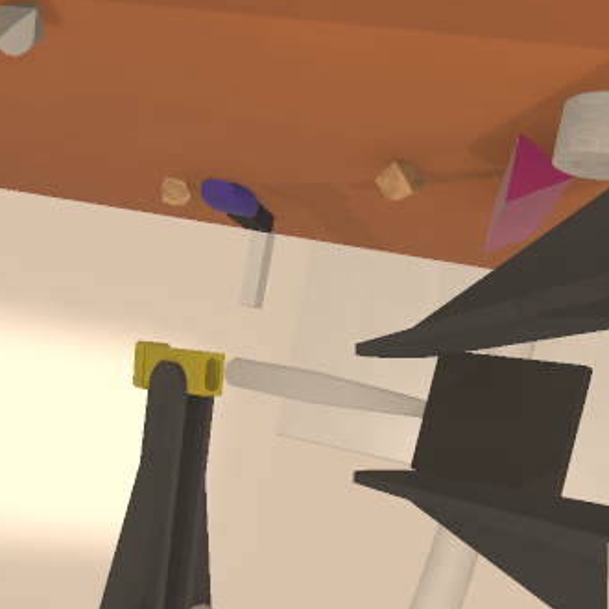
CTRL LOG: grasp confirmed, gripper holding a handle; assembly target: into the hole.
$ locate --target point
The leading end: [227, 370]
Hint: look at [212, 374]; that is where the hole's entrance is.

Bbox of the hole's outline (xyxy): [204, 357, 220, 391]
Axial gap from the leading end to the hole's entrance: 12 mm
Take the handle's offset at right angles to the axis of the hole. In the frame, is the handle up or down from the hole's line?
It's up from the line in the frame.
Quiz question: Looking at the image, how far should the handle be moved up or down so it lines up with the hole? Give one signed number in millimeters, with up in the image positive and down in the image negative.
-2 mm
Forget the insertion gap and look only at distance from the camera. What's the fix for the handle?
Move it away from the camera.
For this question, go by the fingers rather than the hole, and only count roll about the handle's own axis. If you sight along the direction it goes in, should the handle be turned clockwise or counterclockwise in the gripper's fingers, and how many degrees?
Counterclockwise, 10 degrees
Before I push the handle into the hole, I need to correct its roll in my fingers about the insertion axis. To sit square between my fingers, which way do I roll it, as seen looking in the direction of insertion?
Counterclockwise
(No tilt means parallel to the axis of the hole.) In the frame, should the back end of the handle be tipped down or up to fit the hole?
up
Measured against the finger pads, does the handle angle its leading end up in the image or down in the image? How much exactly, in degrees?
Up, 8°
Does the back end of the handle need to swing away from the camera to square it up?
Yes
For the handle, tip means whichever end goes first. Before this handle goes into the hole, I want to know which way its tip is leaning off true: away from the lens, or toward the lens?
Away from the lens
